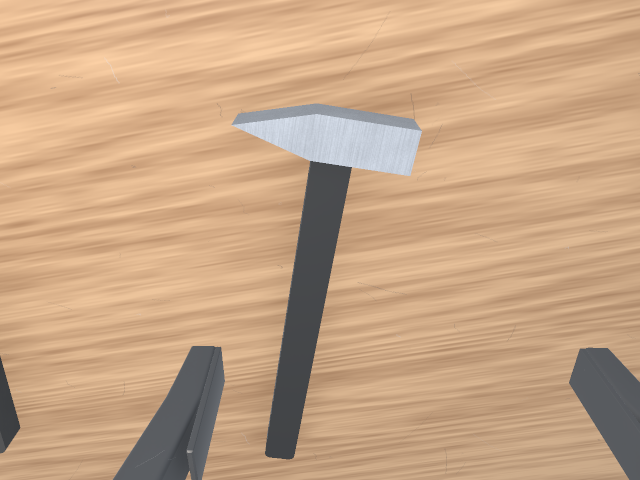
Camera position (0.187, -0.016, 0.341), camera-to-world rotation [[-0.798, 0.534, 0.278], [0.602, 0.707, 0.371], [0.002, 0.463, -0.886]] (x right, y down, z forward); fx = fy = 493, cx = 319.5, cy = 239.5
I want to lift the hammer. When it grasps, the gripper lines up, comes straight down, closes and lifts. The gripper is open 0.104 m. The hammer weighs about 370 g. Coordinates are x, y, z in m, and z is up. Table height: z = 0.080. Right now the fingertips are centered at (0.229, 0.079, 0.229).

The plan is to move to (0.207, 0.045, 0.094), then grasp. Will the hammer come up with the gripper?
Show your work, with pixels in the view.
Open fingertips: (256, 118) and (463, 119)
Their height above the table: 0.014 m
Way in: a finger hits the hammer at (254, 135).
Answer: No.

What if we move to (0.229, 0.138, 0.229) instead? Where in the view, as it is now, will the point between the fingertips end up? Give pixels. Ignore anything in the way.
(492, 470)

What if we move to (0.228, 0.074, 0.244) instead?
(400, 391)

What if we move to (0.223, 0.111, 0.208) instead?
(453, 371)

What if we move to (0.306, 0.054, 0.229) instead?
(155, 428)
